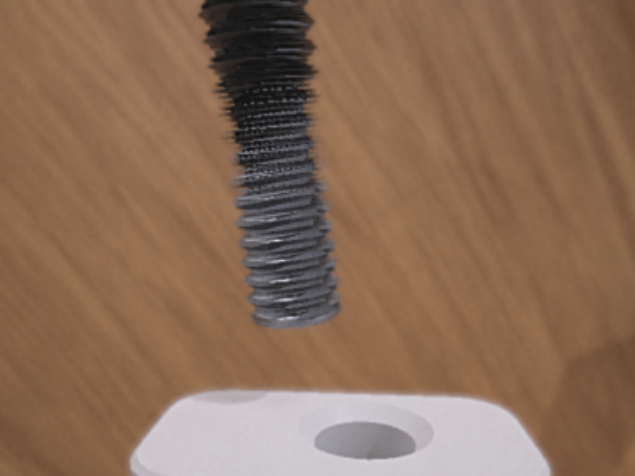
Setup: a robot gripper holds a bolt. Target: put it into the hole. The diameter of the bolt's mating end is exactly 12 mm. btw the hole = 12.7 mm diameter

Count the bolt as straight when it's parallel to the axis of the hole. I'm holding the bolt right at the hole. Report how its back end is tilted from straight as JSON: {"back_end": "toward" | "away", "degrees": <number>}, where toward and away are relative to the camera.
{"back_end": "toward", "degrees": 3.8}

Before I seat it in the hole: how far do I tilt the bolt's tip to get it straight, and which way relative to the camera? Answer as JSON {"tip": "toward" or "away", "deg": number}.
{"tip": "toward", "deg": 3.8}

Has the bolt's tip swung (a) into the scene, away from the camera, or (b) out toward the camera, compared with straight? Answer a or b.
a

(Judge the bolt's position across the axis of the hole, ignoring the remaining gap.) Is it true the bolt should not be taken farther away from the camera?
Yes

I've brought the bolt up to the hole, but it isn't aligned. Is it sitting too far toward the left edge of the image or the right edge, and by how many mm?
The left edge, 8.9 mm

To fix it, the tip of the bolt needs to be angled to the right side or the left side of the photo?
It needs to be angled to the left side.

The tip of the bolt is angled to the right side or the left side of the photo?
It is angled to the right side.

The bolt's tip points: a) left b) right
b
